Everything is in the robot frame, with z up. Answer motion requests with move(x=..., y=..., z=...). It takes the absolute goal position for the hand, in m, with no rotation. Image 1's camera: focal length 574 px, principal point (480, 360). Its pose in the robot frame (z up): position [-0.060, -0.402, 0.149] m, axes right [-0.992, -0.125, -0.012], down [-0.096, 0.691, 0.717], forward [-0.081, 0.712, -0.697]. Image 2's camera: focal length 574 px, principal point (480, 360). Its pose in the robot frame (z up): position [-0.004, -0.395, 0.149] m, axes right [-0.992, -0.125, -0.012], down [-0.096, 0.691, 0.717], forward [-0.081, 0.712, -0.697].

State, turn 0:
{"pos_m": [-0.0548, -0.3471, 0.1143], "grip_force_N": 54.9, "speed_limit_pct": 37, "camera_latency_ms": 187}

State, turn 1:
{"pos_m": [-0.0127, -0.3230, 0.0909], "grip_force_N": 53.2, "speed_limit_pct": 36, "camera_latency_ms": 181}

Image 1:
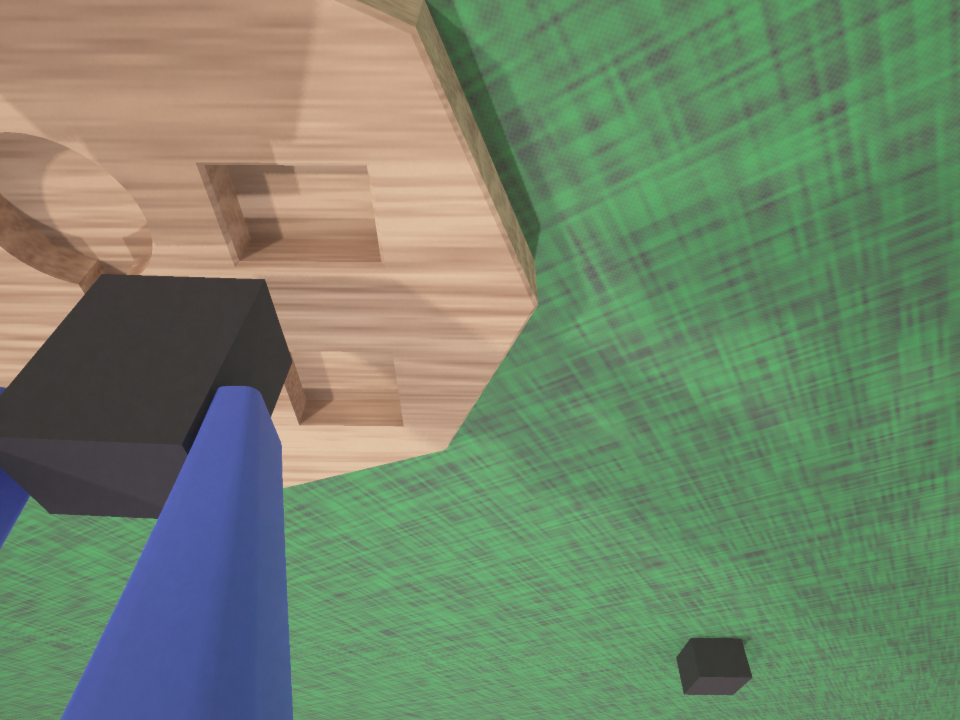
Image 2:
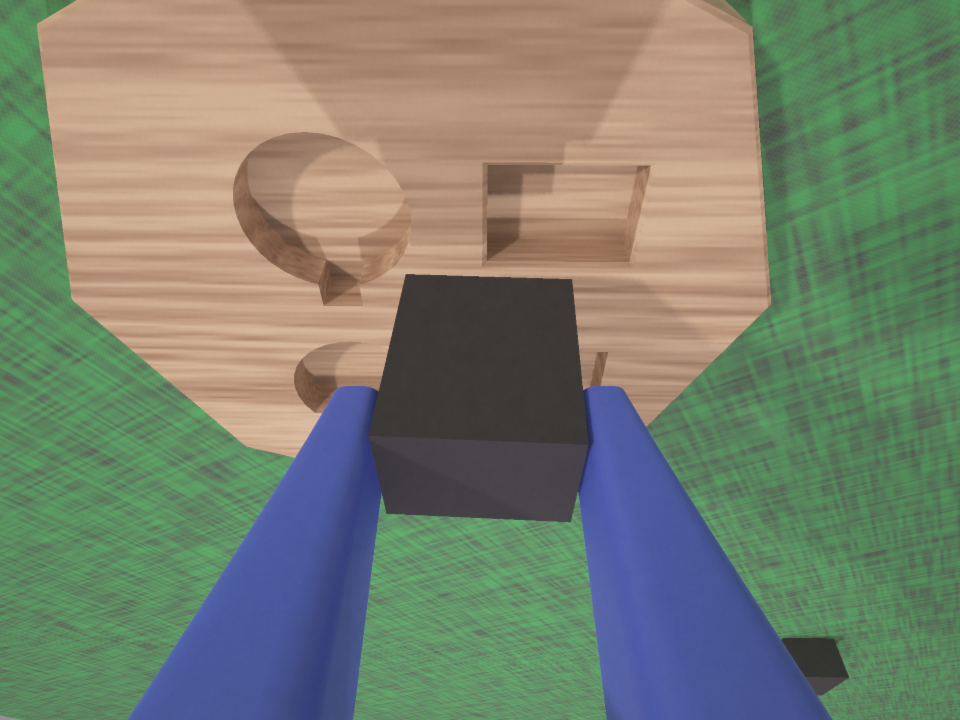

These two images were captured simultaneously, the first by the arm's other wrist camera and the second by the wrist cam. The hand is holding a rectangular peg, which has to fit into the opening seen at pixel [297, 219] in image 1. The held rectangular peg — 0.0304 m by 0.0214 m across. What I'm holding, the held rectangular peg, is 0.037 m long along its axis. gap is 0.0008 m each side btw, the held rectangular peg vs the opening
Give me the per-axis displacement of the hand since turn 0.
[0.0421, 0.0241, -0.0234]

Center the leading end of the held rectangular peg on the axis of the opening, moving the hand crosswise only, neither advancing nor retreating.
move(x=-0.0271, y=-0.3343, z=0.0909)
